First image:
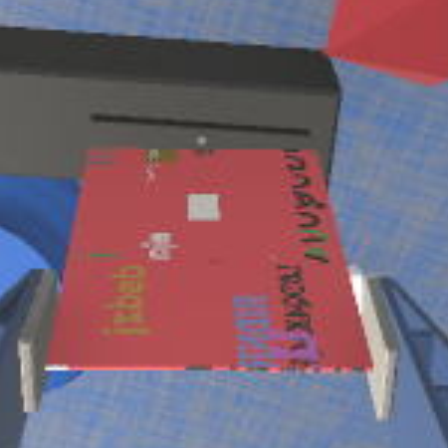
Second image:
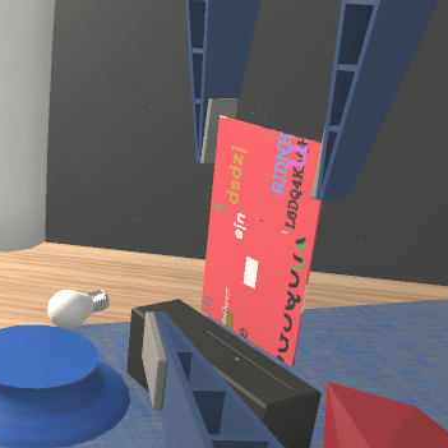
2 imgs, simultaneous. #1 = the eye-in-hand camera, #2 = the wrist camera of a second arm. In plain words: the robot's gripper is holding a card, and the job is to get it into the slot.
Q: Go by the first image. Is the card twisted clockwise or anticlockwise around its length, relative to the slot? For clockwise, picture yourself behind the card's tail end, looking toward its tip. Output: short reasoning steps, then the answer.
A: Across its tip, its midline runs from [94, 149] to [310, 151]
Matched to the slot, that would run from [94, 143] to [309, 157]
So it's rolled about 3° anticlockwise
Answer: anticlockwise
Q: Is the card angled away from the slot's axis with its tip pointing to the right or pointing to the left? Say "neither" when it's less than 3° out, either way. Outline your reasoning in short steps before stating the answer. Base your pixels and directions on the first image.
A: Tip at [202, 150]
50 mm back along its center line: [206, 257]
If it were straight, that would be at [201, 245]
The difference has a component of 5.2 px to the right
At about 5.14 px/mm, that's 5.2 / 5.14 = 1.0 mm
Its tail end leans asin(1.0 / 50) = 1° that way, so its tip points to the left
Answer: neither
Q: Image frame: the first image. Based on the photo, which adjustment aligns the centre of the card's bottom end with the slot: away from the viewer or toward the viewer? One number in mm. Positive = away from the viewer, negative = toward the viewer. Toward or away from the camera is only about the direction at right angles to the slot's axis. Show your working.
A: The first image: tip at [202, 150], slot at [202, 125]
The second image: tip at [243, 336], slot at [244, 357]
Let g be the gap along the axis, d the offset away from the first image's camera, and s the offset to the right in the first image
s ≈ 0.1 mm
In the first image it looks 5.9 mm out along the axis: 0.34 g + 0.94 d = 5.9
In the second image it looks 8.6 mm out along the axis: 0.88 g - 0.34 d - 0.32 s = 8.6
Solving: g = 10.7 mm, d = 2.4 mm
Answer: -2.4
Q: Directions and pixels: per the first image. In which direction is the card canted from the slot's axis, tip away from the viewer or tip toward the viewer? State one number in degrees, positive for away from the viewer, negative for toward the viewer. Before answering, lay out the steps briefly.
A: Tip at [202, 150]
50 mm back along its center line: [206, 257]
If it were straight, that would be at [201, 245]
The difference has a component of 12.0 px away from the viewer
At about 4.57 px/mm, that's 12.0 / 4.57 = 2.6 mm
Its tail end leans asin(2.6 / 50) = 3° that way, so its tip points toward the viewer
Answer: -3
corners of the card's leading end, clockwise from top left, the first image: [94, 147], [310, 149], [310, 153], [94, 151]
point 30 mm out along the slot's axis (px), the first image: [202, 172]
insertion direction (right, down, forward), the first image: [0.00, -0.47, 0.88]
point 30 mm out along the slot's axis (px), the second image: [254, 293]
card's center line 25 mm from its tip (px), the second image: [250, 282]
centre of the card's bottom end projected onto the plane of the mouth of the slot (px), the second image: [240, 359]
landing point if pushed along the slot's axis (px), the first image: [203, 134]
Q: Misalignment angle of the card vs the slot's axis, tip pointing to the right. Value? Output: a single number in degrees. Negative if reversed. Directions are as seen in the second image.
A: 1
